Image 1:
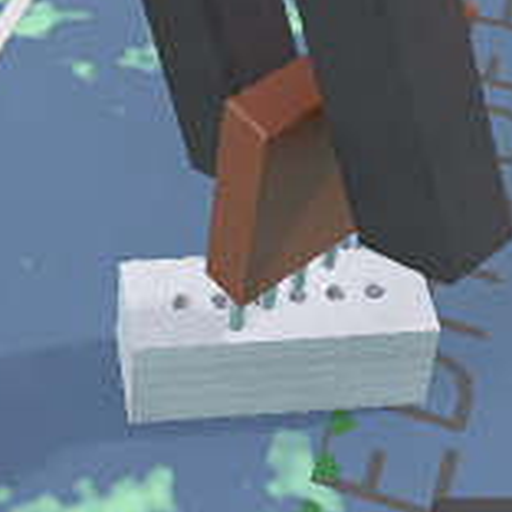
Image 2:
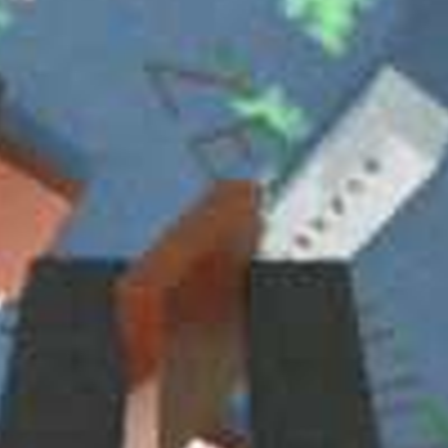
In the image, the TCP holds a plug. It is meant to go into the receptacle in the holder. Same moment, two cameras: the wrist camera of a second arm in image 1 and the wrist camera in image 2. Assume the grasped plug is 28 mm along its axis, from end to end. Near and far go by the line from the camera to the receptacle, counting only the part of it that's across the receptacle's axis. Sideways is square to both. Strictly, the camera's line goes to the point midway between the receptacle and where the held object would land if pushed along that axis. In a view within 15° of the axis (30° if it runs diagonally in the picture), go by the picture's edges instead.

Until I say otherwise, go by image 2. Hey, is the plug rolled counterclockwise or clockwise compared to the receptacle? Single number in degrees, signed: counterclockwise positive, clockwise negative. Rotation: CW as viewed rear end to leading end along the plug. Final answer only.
32
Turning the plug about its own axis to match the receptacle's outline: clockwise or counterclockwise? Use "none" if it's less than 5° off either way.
Clockwise
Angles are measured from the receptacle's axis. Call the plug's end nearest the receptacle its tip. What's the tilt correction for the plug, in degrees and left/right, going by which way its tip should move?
5° left
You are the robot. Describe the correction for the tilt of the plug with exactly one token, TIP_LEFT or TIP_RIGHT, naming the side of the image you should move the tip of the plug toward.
TIP_LEFT
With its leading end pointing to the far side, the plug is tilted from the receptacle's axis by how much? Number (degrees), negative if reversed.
1
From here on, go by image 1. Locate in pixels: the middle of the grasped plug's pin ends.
(312,272)
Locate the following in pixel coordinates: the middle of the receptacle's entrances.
(277,295)
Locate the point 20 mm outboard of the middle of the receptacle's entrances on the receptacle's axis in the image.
(298,137)
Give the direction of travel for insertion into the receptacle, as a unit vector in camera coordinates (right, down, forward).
[-0.02, 0.80, 0.60]
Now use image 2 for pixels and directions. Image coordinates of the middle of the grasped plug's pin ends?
(266,240)
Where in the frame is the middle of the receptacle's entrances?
(328,215)
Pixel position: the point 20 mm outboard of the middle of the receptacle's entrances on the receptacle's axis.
(266,323)
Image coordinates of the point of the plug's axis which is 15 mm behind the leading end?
(203,314)
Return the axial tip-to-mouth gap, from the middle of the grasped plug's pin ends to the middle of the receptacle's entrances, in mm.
7.8
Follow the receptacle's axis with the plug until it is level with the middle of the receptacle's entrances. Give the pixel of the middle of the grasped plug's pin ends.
(290,201)
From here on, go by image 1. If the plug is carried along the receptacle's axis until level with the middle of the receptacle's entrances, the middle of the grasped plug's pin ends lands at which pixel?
(304,331)
